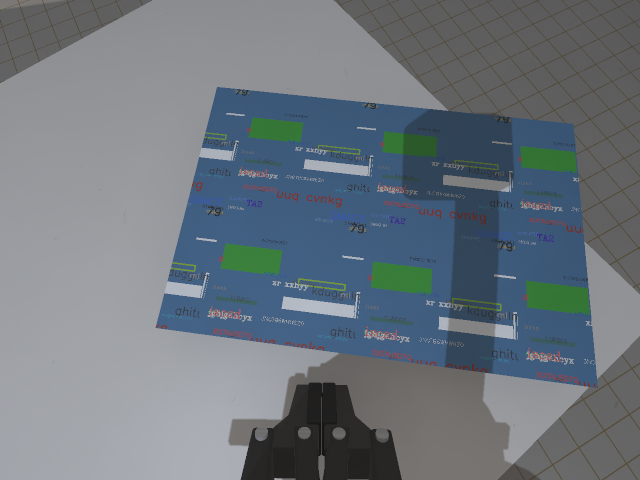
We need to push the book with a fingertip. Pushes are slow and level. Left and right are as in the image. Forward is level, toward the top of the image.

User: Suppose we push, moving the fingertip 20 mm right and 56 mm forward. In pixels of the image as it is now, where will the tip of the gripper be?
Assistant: (363, 271)

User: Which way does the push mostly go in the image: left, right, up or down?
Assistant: up

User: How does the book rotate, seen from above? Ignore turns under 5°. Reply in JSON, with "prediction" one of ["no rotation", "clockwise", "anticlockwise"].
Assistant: {"prediction": "no rotation"}

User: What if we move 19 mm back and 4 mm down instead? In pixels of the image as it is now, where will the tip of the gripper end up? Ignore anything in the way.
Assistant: (322, 445)

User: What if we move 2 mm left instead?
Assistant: (317, 398)
